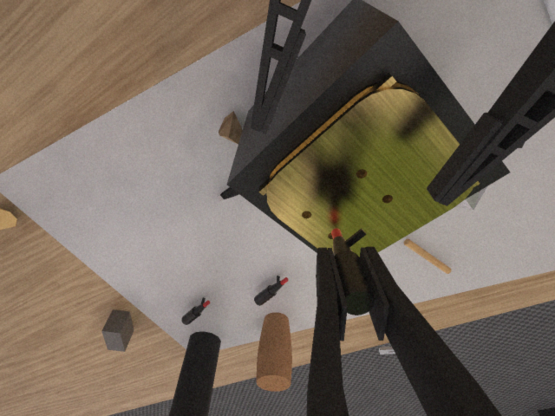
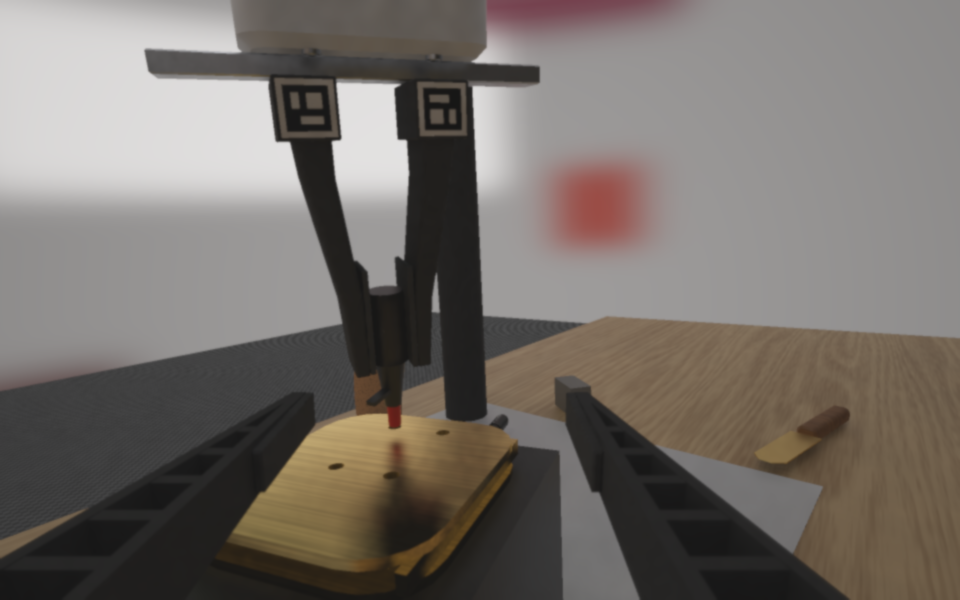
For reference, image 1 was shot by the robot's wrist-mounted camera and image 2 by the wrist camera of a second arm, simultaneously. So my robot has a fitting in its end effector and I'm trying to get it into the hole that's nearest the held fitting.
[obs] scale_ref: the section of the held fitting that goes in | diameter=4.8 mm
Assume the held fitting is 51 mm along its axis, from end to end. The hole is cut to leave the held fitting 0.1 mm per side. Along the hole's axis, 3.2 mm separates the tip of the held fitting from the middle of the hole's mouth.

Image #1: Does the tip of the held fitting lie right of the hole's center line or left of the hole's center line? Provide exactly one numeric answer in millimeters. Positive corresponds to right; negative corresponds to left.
2.0
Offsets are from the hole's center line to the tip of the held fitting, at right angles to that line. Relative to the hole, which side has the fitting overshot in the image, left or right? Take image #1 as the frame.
Right
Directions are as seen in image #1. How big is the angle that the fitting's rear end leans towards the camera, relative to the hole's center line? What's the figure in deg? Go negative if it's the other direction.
9
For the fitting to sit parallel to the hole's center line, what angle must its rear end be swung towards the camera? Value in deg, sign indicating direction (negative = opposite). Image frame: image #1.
-9
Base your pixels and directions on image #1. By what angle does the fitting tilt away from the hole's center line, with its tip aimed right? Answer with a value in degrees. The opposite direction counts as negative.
-4
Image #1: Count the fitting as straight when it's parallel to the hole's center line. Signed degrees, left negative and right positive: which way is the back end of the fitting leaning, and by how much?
+4°
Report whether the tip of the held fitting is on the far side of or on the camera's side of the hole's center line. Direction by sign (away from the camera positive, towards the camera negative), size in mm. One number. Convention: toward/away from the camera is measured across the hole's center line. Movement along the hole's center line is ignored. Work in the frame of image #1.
-5.3
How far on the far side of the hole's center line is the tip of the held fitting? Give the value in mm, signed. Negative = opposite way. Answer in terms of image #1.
-5.3
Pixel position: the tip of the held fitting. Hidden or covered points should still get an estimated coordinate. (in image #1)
(335, 232)
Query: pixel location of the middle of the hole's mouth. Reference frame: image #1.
(332, 235)
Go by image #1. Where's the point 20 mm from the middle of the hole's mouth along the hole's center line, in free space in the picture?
(336, 263)
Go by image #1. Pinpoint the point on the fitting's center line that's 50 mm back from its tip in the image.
(357, 301)
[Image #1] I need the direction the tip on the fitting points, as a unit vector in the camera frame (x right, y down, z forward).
[0.01, -0.45, 0.89]
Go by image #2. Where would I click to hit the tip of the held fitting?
(395, 424)
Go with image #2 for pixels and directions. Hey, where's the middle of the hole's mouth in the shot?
(394, 426)
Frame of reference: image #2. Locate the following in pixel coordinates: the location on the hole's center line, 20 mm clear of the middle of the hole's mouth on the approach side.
(391, 375)
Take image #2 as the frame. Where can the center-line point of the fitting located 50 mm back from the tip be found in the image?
(384, 293)
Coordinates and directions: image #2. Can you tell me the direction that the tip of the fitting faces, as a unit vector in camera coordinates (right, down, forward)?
[0.02, 0.96, 0.29]
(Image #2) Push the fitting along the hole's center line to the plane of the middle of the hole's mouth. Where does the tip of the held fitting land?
(395, 432)
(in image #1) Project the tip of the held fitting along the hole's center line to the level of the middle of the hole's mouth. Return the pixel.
(335, 228)
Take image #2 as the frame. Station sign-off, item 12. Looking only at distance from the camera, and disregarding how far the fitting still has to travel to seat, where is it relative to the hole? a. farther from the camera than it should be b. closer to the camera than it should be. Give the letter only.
b
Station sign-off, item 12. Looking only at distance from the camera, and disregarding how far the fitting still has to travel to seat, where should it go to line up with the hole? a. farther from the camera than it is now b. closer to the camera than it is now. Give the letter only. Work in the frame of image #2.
a
